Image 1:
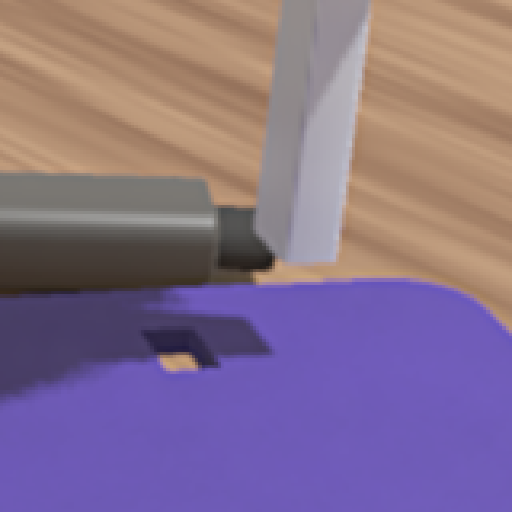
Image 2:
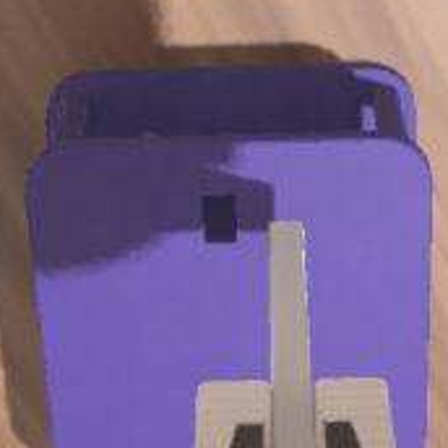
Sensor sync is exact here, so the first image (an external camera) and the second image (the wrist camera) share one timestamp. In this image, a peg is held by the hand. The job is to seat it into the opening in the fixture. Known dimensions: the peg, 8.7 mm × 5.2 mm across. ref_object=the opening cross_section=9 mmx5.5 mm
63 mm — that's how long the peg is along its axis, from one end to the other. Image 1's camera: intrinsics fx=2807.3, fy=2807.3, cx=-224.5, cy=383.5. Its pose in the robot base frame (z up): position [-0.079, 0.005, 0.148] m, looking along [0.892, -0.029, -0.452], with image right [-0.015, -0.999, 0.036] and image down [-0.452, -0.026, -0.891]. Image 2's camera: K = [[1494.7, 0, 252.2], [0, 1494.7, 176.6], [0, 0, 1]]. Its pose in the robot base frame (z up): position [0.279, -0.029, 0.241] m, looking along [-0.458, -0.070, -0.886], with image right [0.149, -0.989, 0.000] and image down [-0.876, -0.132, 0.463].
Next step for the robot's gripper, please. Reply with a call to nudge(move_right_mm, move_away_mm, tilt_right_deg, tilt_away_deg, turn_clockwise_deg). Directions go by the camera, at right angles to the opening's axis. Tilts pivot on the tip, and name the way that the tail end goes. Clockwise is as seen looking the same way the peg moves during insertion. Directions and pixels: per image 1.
nudge(-9.5, -4.5, 0, 0, 0)
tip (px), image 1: [293, 244]
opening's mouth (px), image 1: [180, 348]
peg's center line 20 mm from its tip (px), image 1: [319, 45]
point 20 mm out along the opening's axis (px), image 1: [202, 155]
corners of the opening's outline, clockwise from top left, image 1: [138, 329], [192, 326], [223, 367], [167, 370]
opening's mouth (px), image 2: [219, 219]
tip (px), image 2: [285, 246]
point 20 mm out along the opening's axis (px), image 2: [217, 284]
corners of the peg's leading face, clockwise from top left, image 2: [268, 222], [302, 221], [303, 269], [269, 270]
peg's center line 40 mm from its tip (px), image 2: [292, 400]
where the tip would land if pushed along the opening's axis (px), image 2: [284, 214]
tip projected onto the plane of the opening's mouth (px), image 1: [281, 340]
